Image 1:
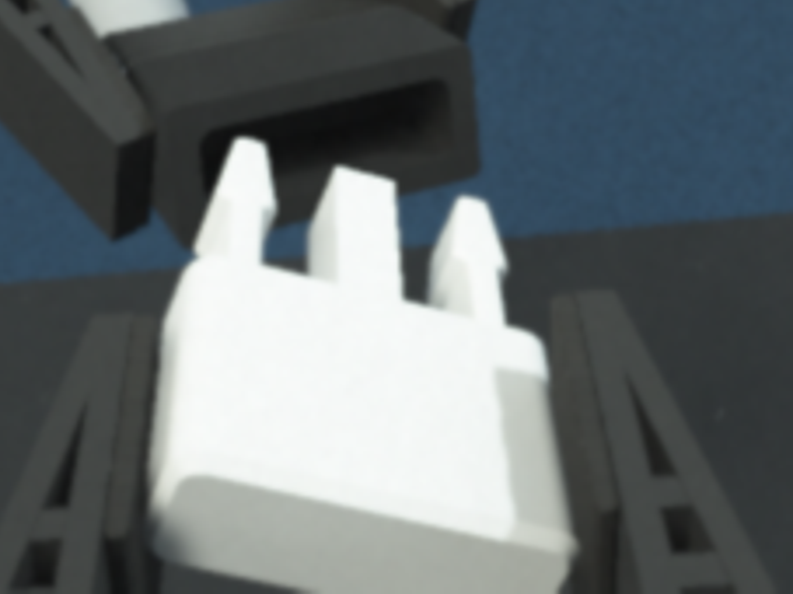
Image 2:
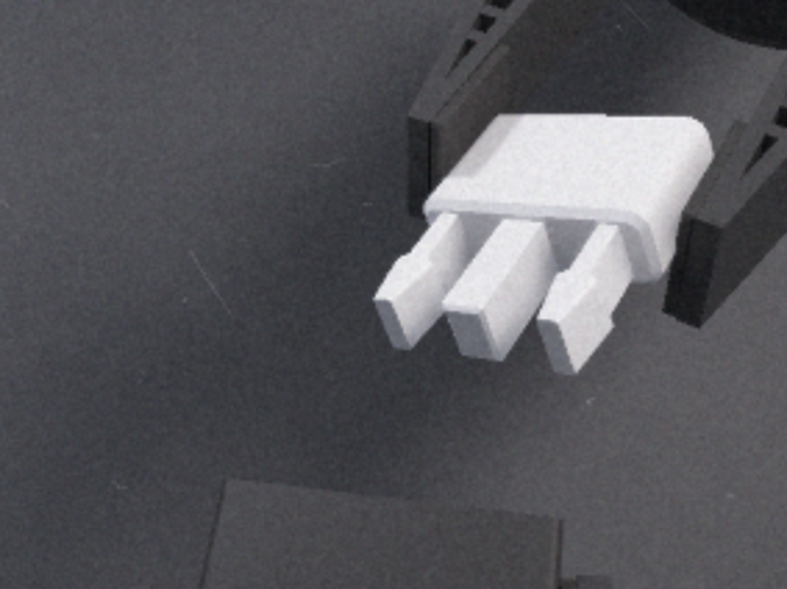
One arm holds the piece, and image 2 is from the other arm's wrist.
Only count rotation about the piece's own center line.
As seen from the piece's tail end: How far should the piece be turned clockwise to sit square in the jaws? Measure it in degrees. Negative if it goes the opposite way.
-21
